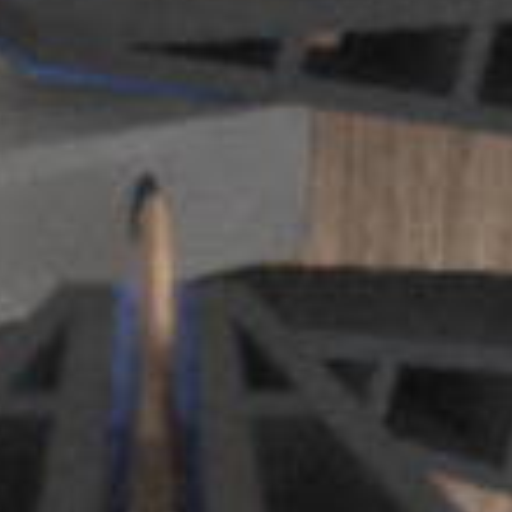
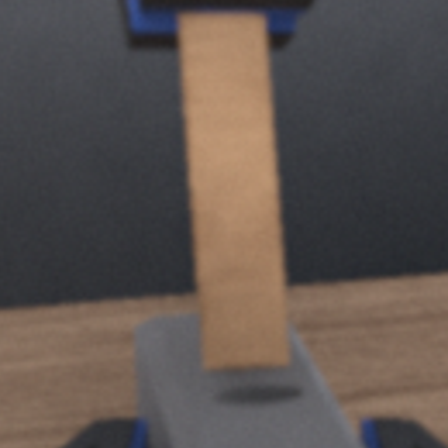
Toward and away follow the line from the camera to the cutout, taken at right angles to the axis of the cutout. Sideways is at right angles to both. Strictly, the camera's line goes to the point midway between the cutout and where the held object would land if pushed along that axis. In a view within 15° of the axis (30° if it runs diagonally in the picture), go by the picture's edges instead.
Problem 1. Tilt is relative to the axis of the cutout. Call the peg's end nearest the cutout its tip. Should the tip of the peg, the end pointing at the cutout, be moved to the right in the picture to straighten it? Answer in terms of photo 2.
No

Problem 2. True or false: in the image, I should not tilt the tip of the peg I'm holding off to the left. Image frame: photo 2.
False

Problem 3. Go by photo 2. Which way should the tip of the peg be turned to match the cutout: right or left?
Left

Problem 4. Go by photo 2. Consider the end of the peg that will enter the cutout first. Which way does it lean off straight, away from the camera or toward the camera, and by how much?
Toward the camera, 32°

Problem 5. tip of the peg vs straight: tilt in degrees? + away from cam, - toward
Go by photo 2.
-32°

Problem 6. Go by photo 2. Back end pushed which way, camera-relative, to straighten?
Toward the camera.

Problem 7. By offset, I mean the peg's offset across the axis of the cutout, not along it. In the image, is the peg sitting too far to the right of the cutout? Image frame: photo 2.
No
